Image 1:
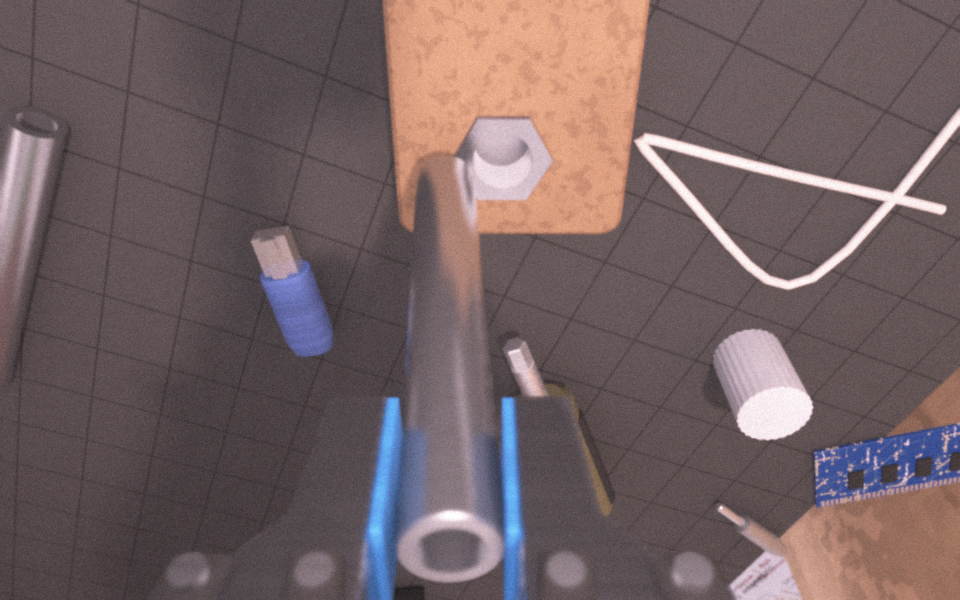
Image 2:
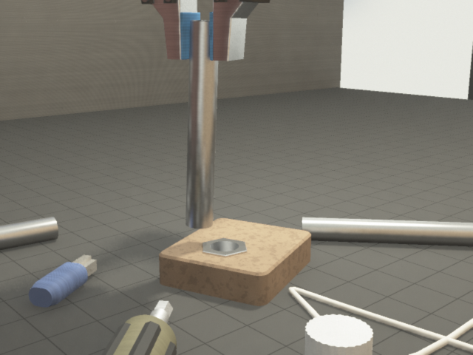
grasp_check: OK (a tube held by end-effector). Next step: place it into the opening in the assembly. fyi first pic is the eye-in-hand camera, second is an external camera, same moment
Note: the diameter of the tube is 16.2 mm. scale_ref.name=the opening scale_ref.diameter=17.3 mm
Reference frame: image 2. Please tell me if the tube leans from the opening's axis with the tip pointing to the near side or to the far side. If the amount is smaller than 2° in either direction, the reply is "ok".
ok
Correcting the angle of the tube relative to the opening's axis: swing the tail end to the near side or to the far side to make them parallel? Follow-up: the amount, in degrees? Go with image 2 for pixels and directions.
far side, 1°
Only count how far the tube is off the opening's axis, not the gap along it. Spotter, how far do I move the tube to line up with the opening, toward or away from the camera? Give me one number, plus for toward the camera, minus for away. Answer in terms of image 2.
+6.9 mm
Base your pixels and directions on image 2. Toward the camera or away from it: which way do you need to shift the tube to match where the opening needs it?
Toward
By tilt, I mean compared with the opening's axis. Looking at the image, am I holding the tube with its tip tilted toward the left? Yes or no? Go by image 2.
Yes
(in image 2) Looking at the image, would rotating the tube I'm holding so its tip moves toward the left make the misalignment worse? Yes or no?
Yes
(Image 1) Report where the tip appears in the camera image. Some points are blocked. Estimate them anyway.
[445, 182]
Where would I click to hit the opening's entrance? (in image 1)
[502, 161]
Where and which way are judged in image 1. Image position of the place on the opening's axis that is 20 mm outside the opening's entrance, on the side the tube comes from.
[504, 192]
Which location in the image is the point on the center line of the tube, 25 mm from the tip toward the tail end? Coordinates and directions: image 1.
[445, 227]
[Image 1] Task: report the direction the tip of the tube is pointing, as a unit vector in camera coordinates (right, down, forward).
[-0.05, -0.58, 0.81]
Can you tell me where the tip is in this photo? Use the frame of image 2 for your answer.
[199, 224]
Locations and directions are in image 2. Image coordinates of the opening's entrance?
[224, 246]
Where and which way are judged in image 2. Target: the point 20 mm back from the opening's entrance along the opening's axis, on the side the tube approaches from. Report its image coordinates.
[224, 213]
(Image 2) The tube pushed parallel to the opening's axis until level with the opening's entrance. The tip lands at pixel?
[199, 242]
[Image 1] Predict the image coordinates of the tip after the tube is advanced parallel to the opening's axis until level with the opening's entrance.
[446, 164]
